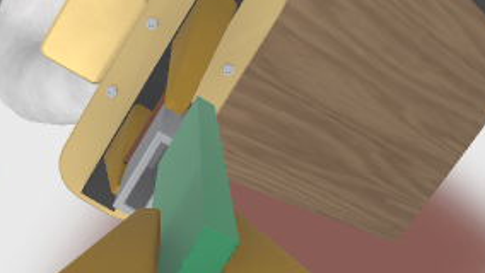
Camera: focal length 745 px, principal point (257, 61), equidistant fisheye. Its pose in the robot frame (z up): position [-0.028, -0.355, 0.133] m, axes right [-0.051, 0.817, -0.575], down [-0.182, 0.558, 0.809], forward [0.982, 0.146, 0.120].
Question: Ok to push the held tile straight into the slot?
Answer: No. Swing the held tile's rear end 3° to the far side, pivoting on its tip. Shift the held tile 6.6 mm left and 16.1 mm to the far side. Then slide it straight in.

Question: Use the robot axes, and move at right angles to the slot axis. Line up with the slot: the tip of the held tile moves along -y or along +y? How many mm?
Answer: 0.1 mm +y

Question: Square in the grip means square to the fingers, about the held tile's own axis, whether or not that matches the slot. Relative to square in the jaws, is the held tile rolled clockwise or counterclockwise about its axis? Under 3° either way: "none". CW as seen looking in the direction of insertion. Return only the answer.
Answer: clockwise

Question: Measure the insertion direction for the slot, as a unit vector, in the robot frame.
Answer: [1.00, 0.00, 0.01]

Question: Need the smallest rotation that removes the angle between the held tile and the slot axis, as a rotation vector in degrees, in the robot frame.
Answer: [0, 3, 0]

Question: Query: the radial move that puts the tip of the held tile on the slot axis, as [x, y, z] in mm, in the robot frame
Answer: [-0.2, 0.1, 17.4]
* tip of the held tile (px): (186, 134)
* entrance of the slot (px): (151, 178)
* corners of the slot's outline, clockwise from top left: (161, 142), (179, 152), (141, 213), (124, 203)
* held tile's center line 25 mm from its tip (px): (185, 159)
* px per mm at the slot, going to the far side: 3.6
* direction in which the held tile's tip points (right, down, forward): [-0.09, -0.12, 0.99]
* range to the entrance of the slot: 19.7 cm
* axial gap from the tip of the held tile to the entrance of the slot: 7.9 mm
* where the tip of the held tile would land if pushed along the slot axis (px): (187, 126)
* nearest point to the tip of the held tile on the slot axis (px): (148, 188)
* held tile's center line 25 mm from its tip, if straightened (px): (182, 165)
